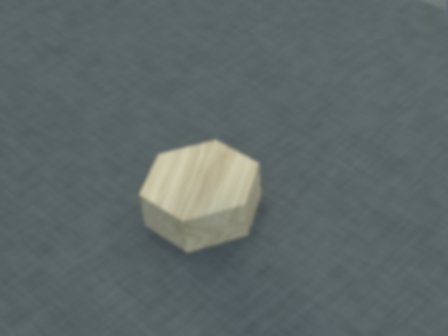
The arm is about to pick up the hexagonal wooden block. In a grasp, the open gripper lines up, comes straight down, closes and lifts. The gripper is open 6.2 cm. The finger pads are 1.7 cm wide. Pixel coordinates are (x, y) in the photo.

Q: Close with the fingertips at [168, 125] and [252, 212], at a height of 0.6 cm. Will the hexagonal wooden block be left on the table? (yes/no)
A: yes
